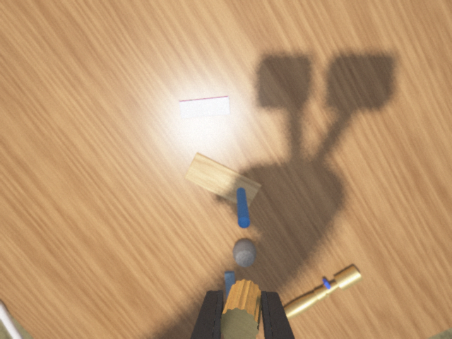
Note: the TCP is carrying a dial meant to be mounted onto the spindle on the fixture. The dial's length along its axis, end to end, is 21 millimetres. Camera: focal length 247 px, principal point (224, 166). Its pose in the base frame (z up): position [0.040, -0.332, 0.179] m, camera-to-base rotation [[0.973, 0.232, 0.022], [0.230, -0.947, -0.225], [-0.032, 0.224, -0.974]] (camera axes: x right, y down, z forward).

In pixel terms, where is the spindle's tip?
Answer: (244, 224)
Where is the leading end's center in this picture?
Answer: (245, 295)
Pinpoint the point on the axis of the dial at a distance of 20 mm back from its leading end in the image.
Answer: (238, 326)
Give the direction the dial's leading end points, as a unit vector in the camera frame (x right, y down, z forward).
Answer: [0.21, -0.05, 0.98]
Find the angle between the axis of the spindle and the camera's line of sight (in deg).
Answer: 26°
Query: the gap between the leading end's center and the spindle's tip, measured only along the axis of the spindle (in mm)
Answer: 52.8 mm
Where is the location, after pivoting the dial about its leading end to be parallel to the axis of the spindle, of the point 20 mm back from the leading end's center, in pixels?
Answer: (248, 335)
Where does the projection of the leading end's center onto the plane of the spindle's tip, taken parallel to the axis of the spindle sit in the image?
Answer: (241, 235)
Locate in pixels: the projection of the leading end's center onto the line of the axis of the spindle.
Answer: (249, 279)
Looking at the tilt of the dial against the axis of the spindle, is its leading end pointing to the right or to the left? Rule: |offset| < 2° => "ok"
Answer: Right
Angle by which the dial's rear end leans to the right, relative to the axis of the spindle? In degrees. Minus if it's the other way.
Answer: -10
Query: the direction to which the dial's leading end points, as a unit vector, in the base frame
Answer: [0.22, -0.12, -0.97]
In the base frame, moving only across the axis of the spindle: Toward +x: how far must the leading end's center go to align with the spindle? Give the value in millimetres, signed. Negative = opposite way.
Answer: -0.6
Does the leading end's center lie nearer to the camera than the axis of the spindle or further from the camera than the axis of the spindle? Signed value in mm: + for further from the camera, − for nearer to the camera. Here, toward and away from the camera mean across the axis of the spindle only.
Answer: 8.0
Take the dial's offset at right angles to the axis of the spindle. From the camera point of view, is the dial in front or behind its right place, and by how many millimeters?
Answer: Behind, 8.0 mm
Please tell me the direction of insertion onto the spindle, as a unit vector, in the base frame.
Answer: [0.00, 0.00, -1.00]
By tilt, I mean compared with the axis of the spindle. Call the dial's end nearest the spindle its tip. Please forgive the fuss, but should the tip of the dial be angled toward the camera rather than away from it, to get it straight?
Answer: Yes
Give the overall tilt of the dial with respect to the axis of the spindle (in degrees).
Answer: 14°
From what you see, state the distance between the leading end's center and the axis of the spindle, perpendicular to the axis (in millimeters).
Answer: 8.2 mm
